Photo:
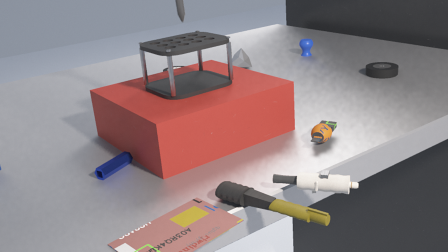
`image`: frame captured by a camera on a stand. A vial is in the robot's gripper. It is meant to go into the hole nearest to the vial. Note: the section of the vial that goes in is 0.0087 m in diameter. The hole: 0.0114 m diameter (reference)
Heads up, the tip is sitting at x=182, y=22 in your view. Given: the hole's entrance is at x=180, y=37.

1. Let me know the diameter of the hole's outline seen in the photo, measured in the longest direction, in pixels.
11 px

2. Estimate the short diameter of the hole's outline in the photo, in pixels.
2 px

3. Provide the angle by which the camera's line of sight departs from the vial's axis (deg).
81°

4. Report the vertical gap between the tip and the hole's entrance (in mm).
17 mm

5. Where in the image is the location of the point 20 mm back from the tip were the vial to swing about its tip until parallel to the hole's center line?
x=180, y=2

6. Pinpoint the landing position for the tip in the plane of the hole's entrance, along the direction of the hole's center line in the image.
x=184, y=37

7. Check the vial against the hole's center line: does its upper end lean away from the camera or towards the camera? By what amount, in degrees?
Hard to tell from this view: probably between 8° towards and 21° away. I'd look again from closer, or from another side.

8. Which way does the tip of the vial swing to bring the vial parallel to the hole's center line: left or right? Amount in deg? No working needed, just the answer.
Left, 3°

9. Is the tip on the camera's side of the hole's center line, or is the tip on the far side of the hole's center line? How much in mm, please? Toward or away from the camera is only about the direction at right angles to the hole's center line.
Hard to tell from this view: probably between 18 mm to the camera's side and 5 mm to the far side. I'd look again from closer, or from another side.
